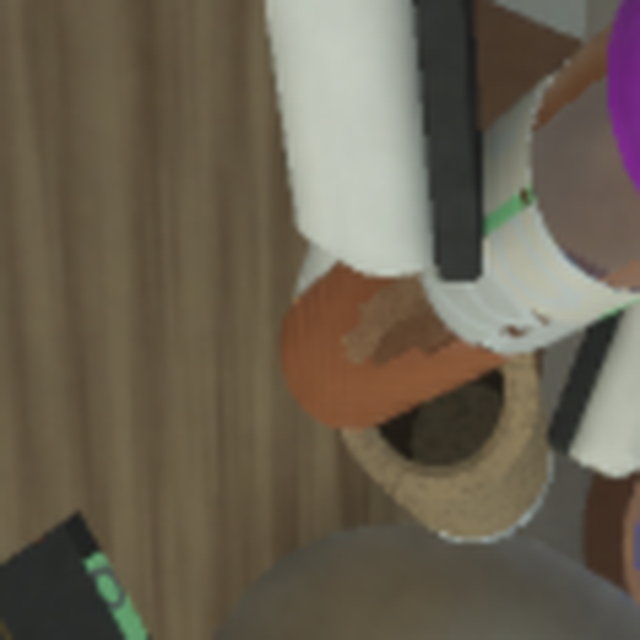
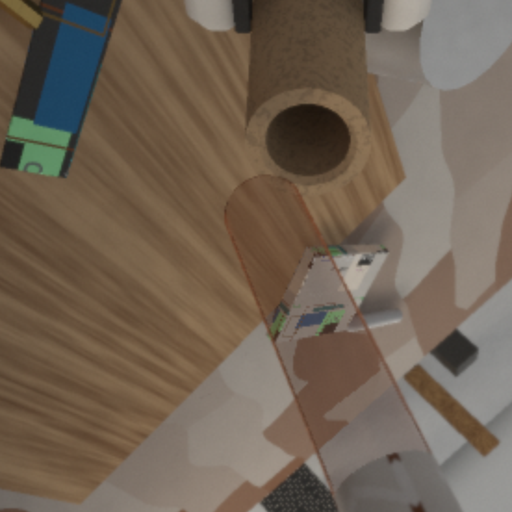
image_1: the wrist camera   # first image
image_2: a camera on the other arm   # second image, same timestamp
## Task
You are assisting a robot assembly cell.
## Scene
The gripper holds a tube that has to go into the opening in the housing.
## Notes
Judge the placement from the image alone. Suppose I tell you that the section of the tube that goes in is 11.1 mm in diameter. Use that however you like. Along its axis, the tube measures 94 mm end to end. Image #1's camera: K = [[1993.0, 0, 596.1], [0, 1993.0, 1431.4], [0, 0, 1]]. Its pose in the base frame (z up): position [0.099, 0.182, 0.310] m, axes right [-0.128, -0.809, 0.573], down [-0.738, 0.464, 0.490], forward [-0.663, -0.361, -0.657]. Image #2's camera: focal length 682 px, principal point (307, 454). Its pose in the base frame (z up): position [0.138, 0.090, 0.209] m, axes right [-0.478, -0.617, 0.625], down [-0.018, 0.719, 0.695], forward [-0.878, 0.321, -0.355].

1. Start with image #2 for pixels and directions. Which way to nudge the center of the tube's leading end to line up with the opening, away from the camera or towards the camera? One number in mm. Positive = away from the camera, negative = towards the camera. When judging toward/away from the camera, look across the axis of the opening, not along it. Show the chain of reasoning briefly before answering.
Leading end at (261, 207), opening at (307, 146)
Gap along the axis ≈ 10.0 mm
Pushed straight in, it lands at (263, 156)
Its miss has a component of 11.3 px away from the camera
Scale that way ≈ 5.88 px/mm
Offset = 11.3 / 5.88 = 1.9 mm
Answer: -1.9

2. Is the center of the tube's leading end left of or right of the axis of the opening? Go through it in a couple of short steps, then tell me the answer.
Leading end at (261, 207), opening at (307, 146)
Gap along the axis ≈ 10.0 mm
Pushed straight in, it lands at (263, 156)
Its miss has a component of 44.0 px left
Scale that way ≈ 7.02 px/mm
Offset = 44.0 / 7.02 = 6.3 mm
Answer: left

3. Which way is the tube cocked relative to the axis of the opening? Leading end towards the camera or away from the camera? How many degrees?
away, 8°

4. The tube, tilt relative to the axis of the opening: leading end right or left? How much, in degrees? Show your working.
Leading end at (261, 207)
30 mm back along its center line: (333, 367)
If it were straight, that would be at (254, 395)
The difference has a component of 78.6 px right
At about 8.62 px/mm, that's 78.6 / 8.62 = 9.1 mm
Its tail end leans asin(9.1 / 30) = 18° that way, so its leading end points left
Answer: left, 18°
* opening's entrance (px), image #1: (434, 388)
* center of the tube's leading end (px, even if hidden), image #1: (344, 356)
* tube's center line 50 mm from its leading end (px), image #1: (522, 239)
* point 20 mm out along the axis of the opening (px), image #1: (412, 350)
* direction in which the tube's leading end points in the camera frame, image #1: [-0.32, -0.34, 0.88]
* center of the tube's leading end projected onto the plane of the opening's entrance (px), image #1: (359, 375)
